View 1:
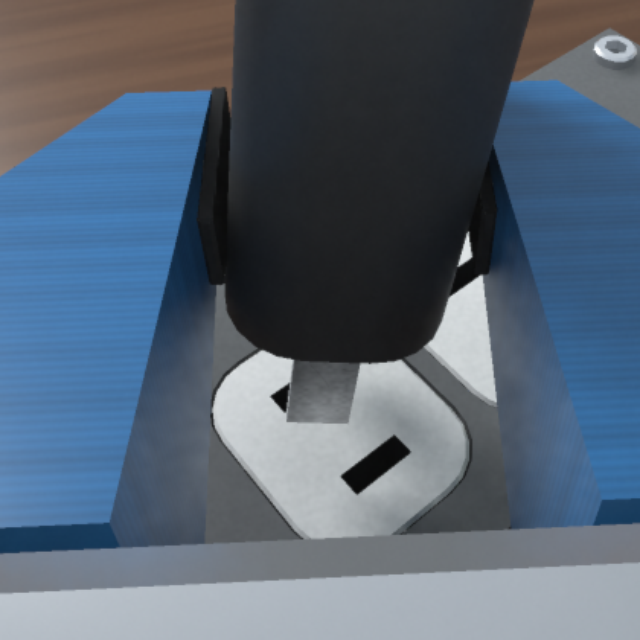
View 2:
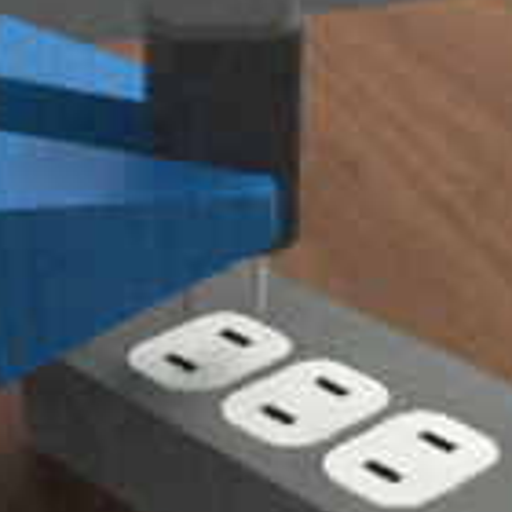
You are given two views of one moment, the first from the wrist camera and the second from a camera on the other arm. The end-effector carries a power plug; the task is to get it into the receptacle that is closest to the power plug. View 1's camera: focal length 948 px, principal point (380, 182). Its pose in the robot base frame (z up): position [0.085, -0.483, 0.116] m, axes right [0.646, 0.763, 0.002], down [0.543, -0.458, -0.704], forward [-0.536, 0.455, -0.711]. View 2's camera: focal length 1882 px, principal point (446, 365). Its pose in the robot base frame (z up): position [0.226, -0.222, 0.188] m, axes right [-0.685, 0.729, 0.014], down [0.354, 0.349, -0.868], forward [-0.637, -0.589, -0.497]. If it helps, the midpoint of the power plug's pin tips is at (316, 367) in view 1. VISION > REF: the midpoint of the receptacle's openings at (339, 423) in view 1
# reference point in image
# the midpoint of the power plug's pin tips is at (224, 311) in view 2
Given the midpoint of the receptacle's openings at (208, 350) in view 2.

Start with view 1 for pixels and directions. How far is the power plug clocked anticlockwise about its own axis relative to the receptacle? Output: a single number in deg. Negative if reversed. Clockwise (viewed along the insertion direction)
-37.4

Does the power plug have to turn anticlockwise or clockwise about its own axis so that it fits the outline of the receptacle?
anticlockwise

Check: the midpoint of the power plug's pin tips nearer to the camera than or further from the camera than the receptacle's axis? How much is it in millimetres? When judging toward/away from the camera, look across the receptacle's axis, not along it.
further, 3.2 mm

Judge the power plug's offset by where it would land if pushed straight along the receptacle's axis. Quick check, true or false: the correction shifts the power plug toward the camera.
True

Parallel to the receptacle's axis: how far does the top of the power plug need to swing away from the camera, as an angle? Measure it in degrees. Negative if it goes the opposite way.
-1.3

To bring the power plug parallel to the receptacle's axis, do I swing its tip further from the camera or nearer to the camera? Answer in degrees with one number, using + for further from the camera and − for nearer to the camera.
1.3

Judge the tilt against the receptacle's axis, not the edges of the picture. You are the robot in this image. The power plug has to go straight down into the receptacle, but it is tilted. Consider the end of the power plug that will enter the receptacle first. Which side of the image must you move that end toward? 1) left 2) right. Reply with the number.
2

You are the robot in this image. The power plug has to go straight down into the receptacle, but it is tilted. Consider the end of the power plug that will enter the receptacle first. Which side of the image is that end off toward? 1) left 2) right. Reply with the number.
1

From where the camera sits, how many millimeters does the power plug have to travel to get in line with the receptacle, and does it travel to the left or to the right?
2.0 mm, to the right

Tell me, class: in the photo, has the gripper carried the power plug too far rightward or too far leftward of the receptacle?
It has carried it too far leftward.
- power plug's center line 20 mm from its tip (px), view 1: (336, 240)
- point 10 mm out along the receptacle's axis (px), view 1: (336, 372)
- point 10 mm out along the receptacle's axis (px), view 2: (206, 300)
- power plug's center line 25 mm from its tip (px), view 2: (223, 191)
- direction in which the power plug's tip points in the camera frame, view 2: [-0.07, 0.79, 0.60]
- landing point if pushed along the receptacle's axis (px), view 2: (225, 343)
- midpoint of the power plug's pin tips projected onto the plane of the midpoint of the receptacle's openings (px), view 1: (319, 399)
